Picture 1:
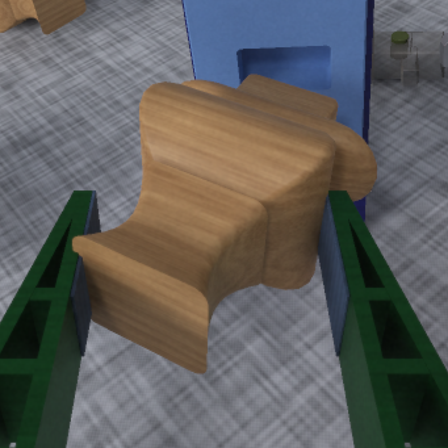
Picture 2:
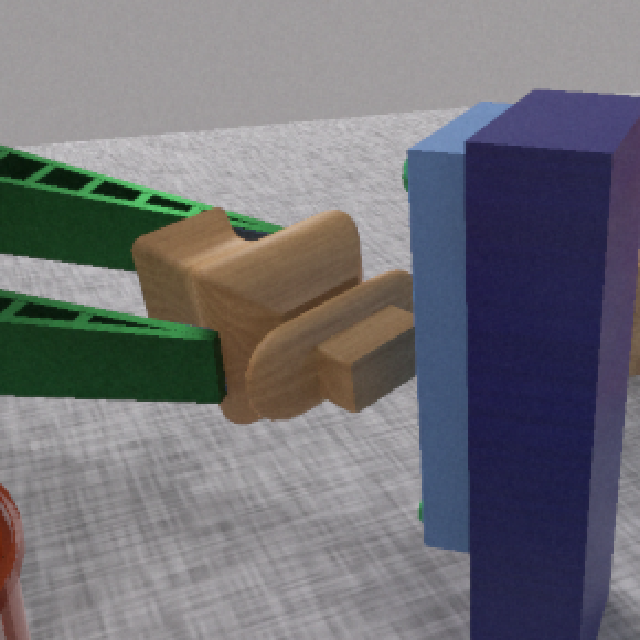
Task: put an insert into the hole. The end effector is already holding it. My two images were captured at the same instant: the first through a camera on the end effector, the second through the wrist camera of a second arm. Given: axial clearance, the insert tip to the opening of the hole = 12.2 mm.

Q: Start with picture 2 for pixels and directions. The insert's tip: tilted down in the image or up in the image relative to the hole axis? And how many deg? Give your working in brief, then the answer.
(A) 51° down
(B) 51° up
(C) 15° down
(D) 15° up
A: Tip at [390, 366]
50 mm back along its center line: [232, 289]
If it were straight, that would be at [174, 338]
The difference has a component of 57.4 px up in the image
At about 4.47 px/mm, that's 57.4 / 4.47 = 12.8 mm
Its back end leans asin(12.8 / 50) = 15° that way, so its tip points down in the image
Answer: C
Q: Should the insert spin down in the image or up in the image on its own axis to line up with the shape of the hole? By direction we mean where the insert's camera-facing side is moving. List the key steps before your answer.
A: Across its tip, its midline runs from [388, 340] to [392, 391]
Matched to the hole, that would run from [391, 339] to [389, 392]
So it's rolled about 7° down in the image
Answer: Up
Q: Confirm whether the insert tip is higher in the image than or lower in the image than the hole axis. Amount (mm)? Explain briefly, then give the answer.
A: Tip at [390, 366], hole at [448, 360]
Gap along the axis ≈ 12.2 mm
Pushed straight in, it lands at [446, 373]
Its miss has a component of 13.6 px down in the image
Scale that way ≈ 4.87 px/mm
Offset = 13.6 / 4.87 = 2.8 mm
Answer: 2.8 mm lower
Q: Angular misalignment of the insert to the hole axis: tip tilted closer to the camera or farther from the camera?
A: Closer
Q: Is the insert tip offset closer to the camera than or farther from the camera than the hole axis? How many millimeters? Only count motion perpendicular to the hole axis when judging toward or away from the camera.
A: 0.5 mm closer
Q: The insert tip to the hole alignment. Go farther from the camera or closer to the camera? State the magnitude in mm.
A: 0.5 mm farther
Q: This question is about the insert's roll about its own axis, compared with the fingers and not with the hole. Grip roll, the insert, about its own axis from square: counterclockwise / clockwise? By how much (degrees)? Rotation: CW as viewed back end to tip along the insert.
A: 1° clockwise
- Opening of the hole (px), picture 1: [284, 69]
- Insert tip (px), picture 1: [291, 107]
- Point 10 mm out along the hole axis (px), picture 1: [283, 94]
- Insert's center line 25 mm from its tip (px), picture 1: [244, 168]
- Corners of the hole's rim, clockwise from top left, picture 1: [236, 49], [331, 45], [331, 89], [240, 92]
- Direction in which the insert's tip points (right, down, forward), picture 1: [0.48, -0.55, 0.69]
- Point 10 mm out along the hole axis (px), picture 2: [403, 354]
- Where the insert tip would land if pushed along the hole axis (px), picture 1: [291, 76]
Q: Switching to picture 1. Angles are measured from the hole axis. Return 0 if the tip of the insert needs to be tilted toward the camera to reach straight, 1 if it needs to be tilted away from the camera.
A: 0
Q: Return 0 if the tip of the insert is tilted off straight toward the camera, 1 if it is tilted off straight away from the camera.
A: 1
